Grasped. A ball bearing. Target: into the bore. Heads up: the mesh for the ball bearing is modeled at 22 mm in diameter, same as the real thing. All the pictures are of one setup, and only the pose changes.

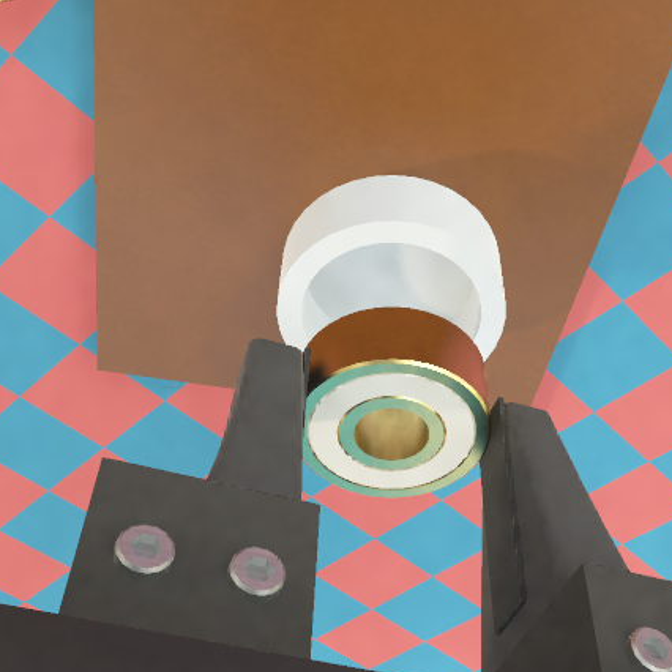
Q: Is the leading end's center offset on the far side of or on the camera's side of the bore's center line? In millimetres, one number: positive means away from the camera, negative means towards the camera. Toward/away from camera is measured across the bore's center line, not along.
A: 0.0
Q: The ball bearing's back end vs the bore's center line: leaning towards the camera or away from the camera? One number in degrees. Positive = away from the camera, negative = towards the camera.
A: 0

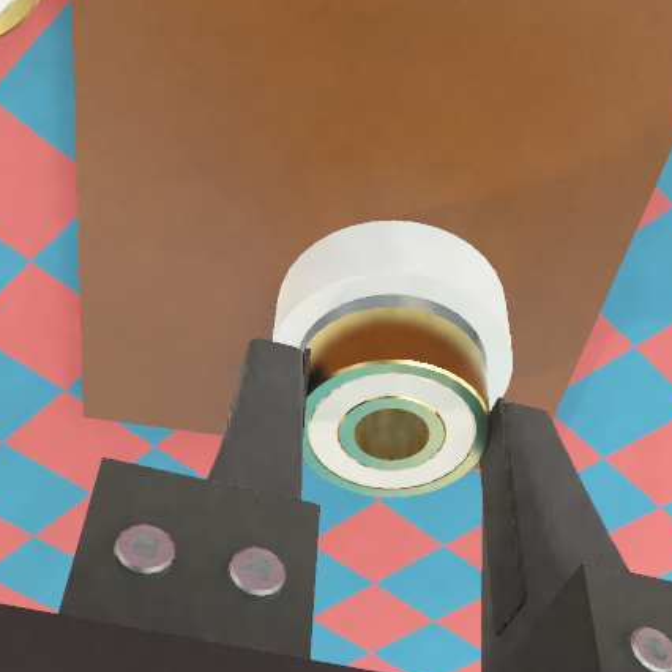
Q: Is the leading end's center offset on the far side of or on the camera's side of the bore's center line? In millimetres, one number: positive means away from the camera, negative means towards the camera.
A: -0.2
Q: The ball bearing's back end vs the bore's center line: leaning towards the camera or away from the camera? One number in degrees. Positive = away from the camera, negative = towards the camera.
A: 0

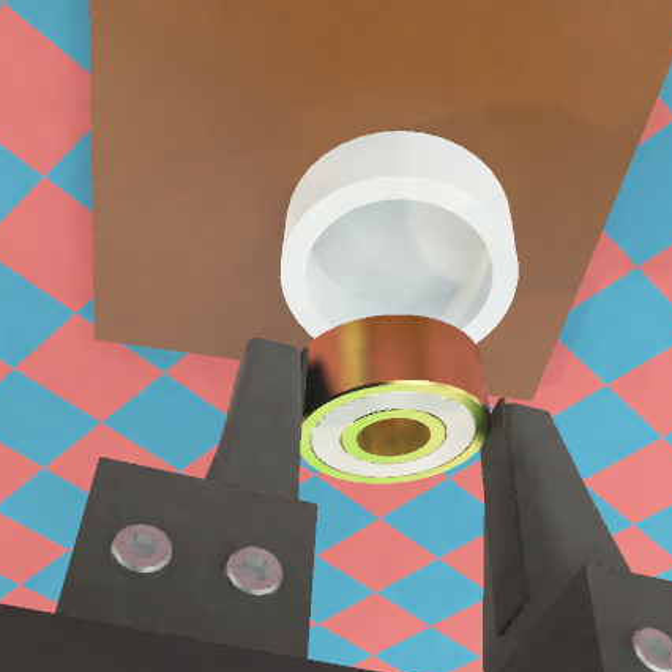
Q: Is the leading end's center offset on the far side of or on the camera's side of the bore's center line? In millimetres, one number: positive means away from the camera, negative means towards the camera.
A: 5.3
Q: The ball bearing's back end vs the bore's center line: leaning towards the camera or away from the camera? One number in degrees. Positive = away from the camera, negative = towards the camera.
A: 13

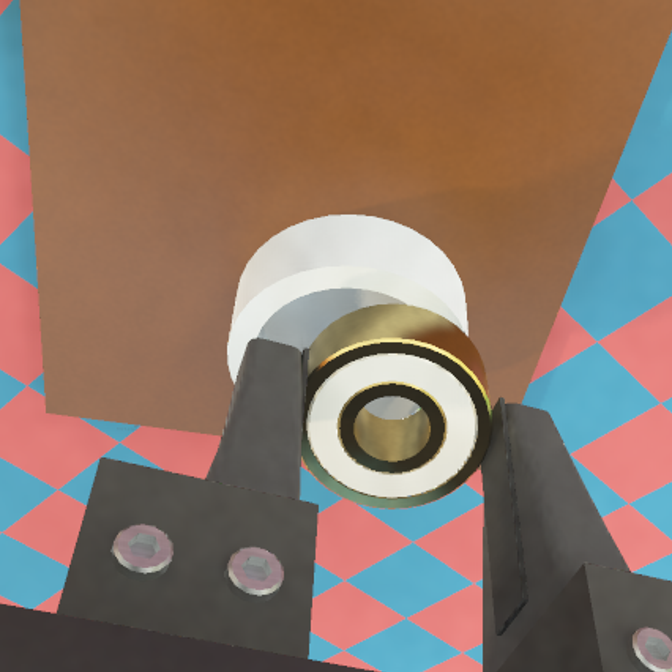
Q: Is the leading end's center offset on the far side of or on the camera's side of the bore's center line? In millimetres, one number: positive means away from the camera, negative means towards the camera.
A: 1.4
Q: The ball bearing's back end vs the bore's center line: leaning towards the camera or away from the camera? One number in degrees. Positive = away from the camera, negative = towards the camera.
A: -14

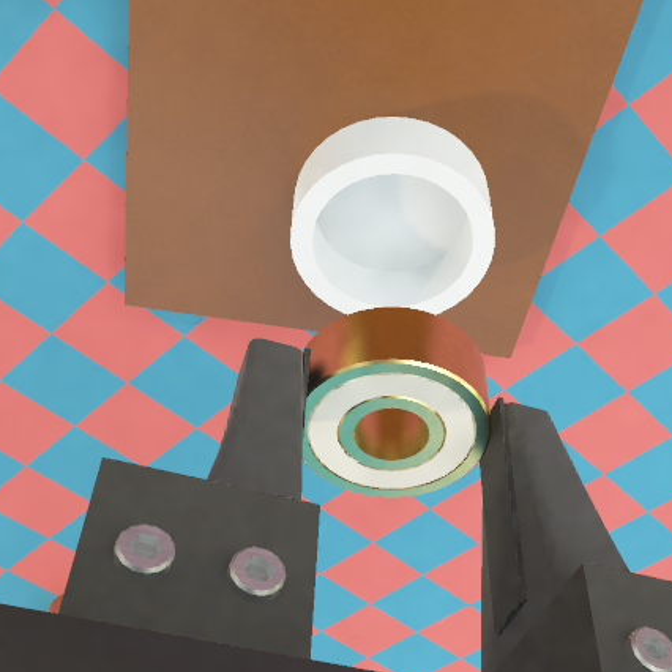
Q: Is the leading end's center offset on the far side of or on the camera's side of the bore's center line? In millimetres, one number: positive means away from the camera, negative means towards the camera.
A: -1.9
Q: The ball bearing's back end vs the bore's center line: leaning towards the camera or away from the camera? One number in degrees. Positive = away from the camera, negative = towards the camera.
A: 0
